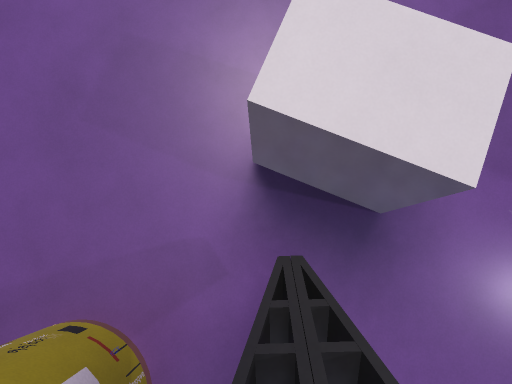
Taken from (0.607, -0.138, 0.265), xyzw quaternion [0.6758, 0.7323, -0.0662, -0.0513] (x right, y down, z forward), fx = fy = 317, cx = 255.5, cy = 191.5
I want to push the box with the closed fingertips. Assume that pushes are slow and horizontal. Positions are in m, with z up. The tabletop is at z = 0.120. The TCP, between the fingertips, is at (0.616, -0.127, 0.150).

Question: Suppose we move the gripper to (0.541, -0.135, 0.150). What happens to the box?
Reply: It slides, and turns clockwise by about 45° (seen from above).

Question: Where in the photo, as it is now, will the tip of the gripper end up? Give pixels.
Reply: (282, 77)

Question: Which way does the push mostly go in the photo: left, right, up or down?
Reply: up

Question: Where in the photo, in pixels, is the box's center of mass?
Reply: (351, 119)

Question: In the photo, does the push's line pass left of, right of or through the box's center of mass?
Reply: Left of it

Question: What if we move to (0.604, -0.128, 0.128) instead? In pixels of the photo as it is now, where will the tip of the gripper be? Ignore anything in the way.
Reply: (283, 241)

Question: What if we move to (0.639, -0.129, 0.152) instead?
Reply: (280, 344)
